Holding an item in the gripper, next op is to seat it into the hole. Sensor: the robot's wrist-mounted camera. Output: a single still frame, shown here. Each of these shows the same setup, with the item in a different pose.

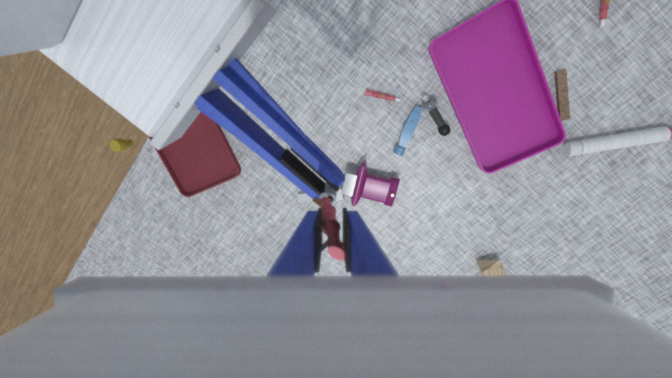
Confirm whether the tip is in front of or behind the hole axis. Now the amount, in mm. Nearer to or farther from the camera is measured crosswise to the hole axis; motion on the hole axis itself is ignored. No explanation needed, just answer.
in front, 2.3 mm
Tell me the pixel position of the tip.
(323, 195)
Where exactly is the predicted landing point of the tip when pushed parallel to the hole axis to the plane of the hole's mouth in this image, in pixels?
(324, 194)

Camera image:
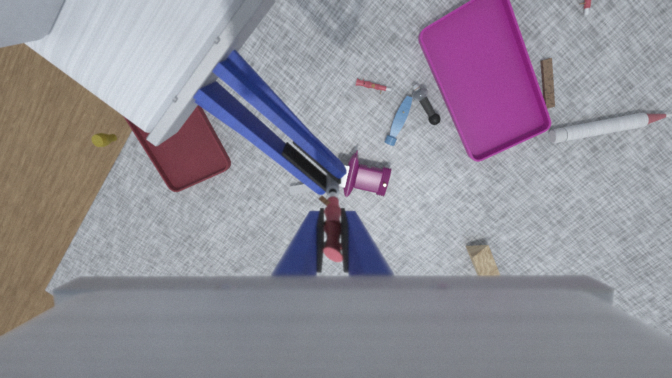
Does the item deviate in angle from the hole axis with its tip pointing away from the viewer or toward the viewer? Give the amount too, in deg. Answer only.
0°
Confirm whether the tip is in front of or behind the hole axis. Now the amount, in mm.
0.0 mm
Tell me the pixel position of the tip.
(332, 194)
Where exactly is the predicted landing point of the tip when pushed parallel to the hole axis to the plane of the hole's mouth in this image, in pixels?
(332, 192)
